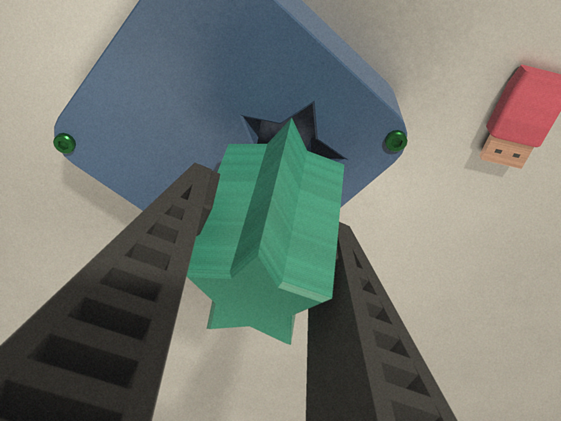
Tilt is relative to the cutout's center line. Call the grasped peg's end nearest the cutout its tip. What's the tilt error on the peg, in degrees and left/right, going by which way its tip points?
5.3° right
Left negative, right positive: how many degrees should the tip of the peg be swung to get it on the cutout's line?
-5.3°
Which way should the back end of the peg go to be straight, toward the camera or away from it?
Toward the camera, by 6.6°.
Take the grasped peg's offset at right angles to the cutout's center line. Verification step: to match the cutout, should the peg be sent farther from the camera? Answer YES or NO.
YES
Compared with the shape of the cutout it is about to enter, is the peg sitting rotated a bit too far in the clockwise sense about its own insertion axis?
No
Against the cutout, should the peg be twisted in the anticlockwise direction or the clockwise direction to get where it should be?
clockwise
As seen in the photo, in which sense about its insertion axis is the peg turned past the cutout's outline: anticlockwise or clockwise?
anticlockwise
